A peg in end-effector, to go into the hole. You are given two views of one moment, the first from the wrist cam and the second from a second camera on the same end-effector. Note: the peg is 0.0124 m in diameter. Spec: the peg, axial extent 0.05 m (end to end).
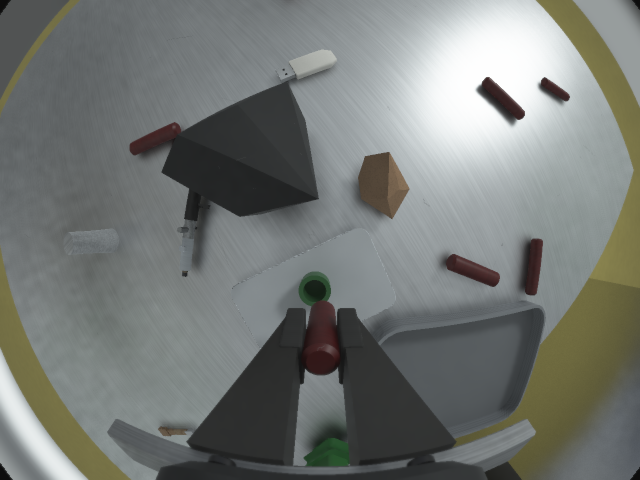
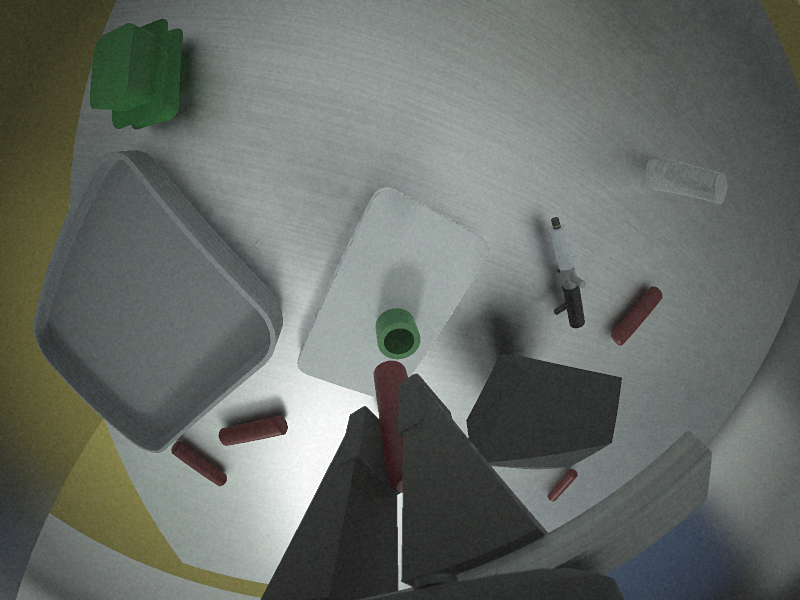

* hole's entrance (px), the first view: (314, 291)
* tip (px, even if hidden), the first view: (322, 311)
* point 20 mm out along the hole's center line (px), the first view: (313, 300)
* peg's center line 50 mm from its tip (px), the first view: (320, 362)
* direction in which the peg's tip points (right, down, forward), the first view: [0.02, -0.04, 1.00]
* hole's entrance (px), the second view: (399, 341)
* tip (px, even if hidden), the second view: (389, 371)
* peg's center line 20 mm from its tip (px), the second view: (396, 407)
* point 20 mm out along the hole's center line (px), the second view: (406, 369)
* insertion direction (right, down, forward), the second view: [-0.13, -0.42, 0.90]
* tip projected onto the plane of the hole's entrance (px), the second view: (384, 340)
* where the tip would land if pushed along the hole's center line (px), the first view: (322, 299)
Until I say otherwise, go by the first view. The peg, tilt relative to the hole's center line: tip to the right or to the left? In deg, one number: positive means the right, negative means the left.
1
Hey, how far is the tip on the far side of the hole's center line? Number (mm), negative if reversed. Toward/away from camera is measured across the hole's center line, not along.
4.7
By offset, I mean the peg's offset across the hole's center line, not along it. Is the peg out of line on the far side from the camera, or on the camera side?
On the far side from the camera, 4.7 mm.
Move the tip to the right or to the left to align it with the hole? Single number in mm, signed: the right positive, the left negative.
-4.8
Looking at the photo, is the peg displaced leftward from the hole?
No
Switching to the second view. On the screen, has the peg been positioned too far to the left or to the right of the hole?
It has been positioned too far to the left.
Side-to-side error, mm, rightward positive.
-6.3 mm
